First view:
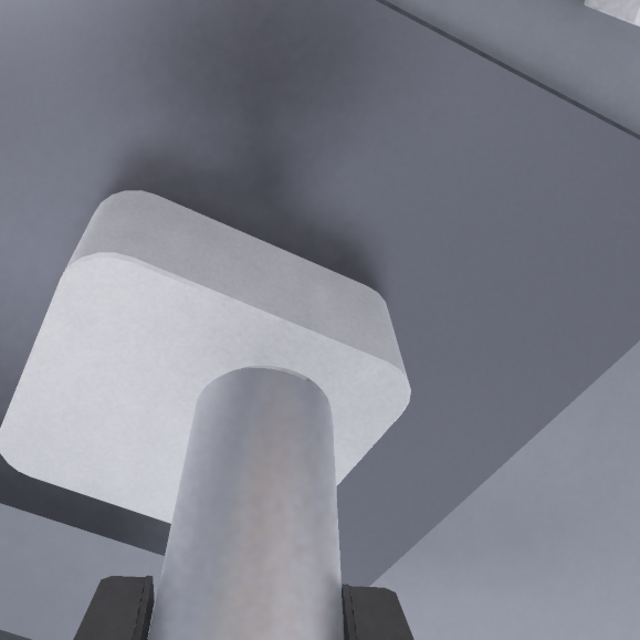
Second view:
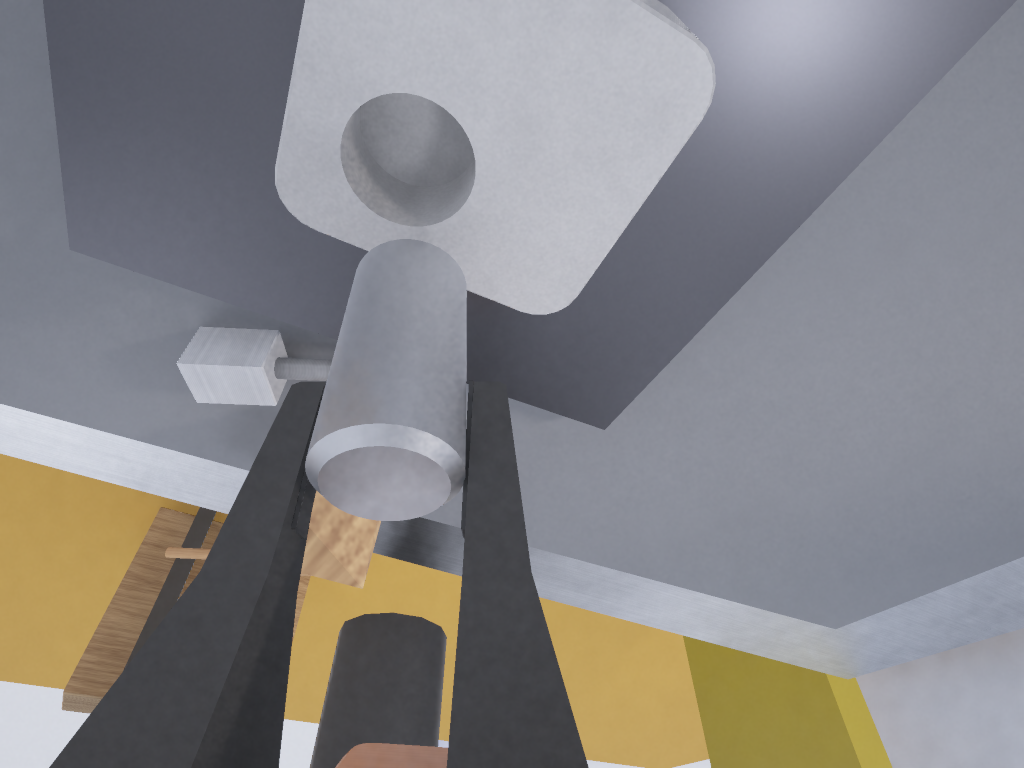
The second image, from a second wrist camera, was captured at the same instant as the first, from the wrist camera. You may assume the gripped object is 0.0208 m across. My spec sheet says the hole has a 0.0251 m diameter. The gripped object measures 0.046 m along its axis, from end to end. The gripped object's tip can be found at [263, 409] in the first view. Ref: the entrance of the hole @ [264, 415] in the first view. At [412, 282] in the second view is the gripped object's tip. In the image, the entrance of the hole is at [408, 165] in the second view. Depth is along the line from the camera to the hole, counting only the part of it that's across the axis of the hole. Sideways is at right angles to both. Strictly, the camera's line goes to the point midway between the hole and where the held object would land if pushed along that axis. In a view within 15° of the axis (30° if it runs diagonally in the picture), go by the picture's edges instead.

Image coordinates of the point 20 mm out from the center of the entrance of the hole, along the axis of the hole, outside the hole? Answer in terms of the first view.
[264, 514]
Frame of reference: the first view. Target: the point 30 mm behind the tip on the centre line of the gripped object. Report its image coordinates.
[247, 620]
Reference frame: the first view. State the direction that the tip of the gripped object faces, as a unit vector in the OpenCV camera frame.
[0.11, -0.49, 0.86]
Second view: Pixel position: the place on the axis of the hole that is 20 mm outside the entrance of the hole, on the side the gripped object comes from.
[392, 218]
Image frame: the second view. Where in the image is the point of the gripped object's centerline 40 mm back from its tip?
[390, 447]
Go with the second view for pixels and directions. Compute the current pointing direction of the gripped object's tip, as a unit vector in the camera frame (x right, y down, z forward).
[-0.06, -0.71, 0.71]
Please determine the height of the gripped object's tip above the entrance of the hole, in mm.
14 mm
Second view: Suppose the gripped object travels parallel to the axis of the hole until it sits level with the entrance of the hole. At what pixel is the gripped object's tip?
[420, 244]
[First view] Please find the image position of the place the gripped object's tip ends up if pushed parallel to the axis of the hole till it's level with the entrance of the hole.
[263, 347]
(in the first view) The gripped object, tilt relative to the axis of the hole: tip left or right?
right
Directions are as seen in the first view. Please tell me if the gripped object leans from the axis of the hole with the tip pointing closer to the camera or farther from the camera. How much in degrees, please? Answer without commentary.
0°
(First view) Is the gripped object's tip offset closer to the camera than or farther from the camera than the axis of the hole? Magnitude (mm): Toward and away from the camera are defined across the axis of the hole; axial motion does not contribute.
closer, 17 mm
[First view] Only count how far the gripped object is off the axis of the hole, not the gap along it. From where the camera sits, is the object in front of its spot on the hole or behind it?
in front
